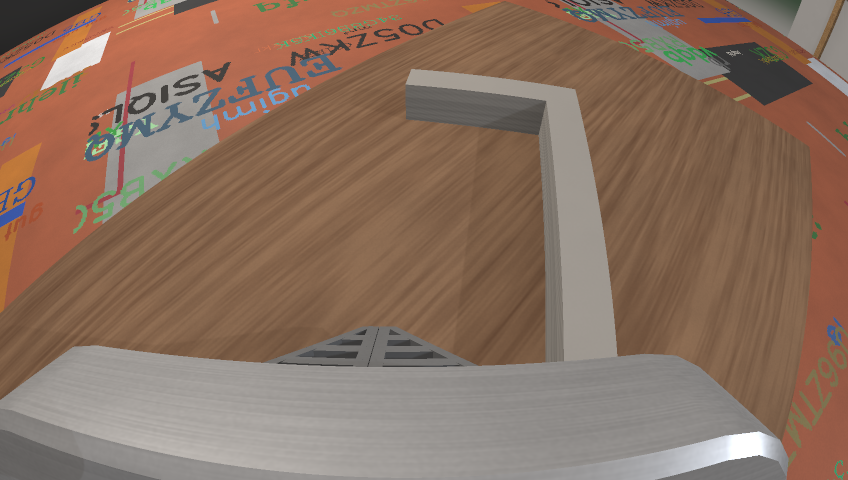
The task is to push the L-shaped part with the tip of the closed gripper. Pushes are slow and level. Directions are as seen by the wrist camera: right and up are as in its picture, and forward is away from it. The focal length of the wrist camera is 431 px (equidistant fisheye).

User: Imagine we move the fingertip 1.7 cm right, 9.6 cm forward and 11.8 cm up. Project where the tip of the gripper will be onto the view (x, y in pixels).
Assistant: (433, 76)

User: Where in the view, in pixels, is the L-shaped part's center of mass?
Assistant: (539, 181)

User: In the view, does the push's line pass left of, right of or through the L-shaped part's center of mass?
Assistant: Left of it

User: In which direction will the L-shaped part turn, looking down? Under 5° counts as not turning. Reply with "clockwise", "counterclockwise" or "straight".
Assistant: clockwise
